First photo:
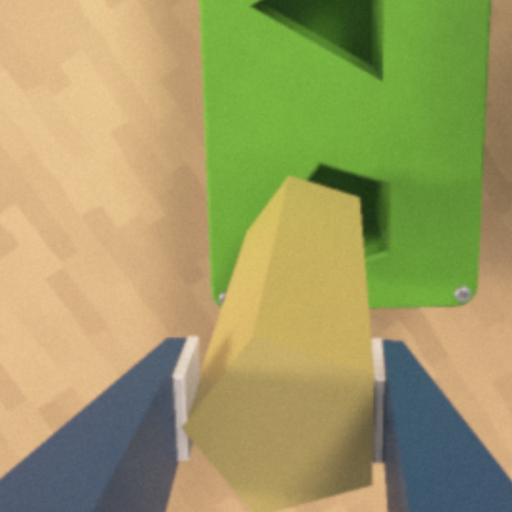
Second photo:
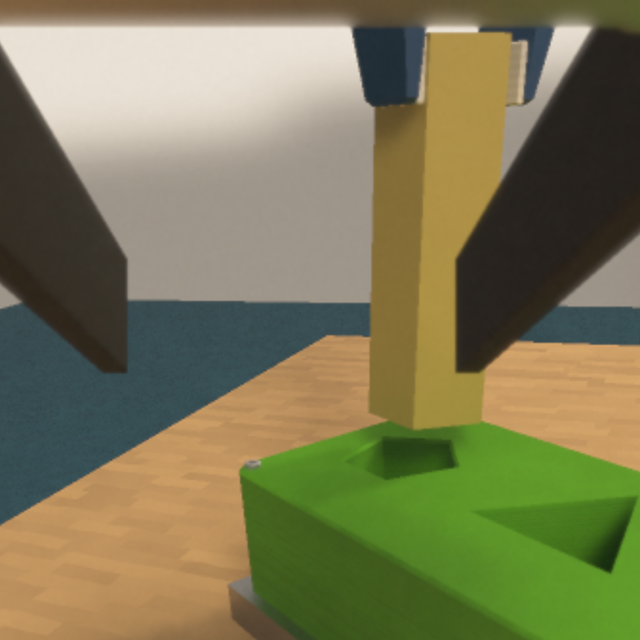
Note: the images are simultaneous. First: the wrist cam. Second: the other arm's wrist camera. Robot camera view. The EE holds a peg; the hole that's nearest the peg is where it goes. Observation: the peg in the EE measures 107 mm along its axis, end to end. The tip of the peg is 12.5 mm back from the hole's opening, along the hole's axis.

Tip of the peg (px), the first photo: (308, 232)
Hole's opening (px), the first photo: (339, 219)
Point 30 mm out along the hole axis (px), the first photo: (345, 253)
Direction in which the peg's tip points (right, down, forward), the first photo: [0.02, -0.23, 0.97]
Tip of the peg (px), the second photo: (427, 412)
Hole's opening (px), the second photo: (403, 455)
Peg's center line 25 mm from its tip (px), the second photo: (431, 336)
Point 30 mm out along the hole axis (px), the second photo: (401, 366)
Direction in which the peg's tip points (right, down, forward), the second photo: [0.02, 0.91, 0.42]
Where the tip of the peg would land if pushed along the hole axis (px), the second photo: (428, 448)
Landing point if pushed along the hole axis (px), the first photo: (307, 219)

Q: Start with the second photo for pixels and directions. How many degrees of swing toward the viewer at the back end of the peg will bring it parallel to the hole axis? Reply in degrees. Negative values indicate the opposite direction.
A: 2

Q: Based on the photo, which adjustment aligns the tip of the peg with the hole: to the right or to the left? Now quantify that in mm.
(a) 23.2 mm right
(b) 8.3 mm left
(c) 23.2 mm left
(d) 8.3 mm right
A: b

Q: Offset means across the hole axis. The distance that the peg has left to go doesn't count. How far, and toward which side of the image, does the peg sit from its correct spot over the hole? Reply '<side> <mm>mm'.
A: right 8.3mm

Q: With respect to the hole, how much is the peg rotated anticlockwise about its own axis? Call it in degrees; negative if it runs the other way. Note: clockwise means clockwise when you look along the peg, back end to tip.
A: 0

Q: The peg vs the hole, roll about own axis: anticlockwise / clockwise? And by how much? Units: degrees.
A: 0°

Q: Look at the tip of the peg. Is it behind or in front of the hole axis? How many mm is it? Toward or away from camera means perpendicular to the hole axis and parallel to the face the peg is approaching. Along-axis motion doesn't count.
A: Behind, 6.3 mm

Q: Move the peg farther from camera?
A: No

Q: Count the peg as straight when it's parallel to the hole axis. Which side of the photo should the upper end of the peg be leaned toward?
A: The left.

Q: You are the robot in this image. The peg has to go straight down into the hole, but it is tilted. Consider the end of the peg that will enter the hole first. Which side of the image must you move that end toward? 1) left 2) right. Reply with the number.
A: 2

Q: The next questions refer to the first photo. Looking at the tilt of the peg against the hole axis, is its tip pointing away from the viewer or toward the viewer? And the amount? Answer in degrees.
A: Away, 1°
